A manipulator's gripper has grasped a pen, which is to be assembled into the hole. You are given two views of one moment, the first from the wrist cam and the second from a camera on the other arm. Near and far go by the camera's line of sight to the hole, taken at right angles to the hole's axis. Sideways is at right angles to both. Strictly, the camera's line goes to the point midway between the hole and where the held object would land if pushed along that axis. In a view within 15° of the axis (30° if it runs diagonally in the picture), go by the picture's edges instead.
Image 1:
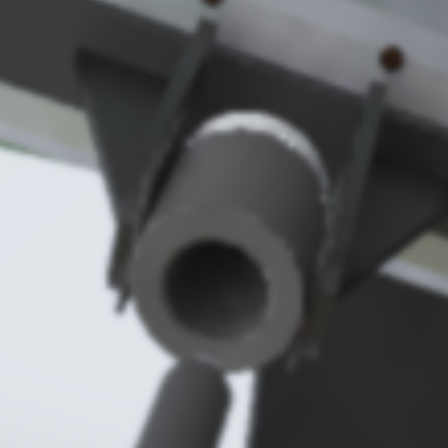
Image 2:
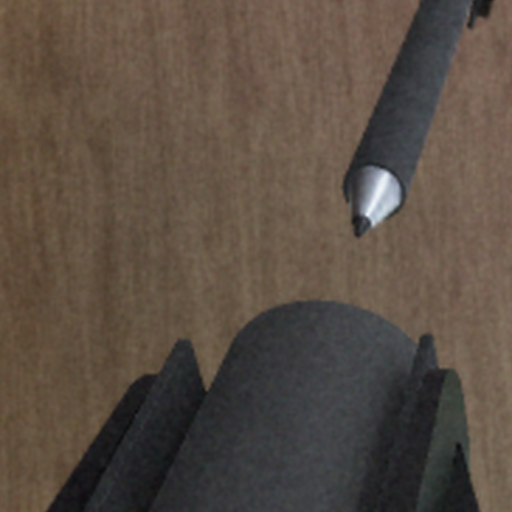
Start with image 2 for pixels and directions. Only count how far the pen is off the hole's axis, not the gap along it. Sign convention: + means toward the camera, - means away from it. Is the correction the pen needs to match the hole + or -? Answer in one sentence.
The correction is -.

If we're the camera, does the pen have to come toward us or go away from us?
away from us

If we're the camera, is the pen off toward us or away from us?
toward us

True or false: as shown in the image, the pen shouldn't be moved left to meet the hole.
True

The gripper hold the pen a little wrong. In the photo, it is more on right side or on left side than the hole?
Left side

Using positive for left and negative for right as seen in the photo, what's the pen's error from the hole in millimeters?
+3.8 mm
